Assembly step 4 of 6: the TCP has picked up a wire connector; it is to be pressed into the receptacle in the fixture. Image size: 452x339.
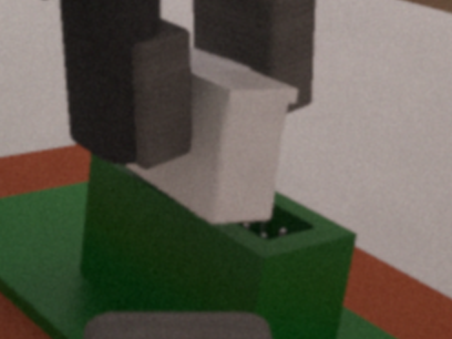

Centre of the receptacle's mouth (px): [214, 189]
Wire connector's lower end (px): [180, 183]
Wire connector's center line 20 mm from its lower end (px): [195, 64]
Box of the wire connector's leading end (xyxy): [102, 149, 273, 224]
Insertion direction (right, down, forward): [-0.06, 0.93, 0.35]
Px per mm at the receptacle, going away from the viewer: 2.2
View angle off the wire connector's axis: 73°
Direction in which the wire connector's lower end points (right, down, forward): [-0.08, 0.96, 0.27]
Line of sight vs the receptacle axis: 67°
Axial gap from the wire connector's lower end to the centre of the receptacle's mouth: 4.1 mm
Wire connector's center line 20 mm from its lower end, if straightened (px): [195, 66]
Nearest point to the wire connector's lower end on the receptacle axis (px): [217, 168]
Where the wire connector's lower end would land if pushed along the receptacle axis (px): [178, 205]
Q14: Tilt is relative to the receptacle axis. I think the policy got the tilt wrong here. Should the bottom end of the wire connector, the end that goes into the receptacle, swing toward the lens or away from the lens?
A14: away
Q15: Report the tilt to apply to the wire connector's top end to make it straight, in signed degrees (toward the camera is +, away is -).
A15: +5°
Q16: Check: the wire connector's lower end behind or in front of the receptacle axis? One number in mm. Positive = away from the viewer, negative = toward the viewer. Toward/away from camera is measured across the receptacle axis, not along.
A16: -8.9
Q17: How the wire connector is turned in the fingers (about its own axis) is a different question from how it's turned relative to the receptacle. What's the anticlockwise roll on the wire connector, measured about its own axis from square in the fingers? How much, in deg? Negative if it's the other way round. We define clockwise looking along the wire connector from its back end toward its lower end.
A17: -9
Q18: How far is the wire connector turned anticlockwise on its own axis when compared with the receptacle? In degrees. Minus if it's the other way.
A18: -10
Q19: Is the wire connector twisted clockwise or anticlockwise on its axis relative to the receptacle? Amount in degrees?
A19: Clockwise, 10°
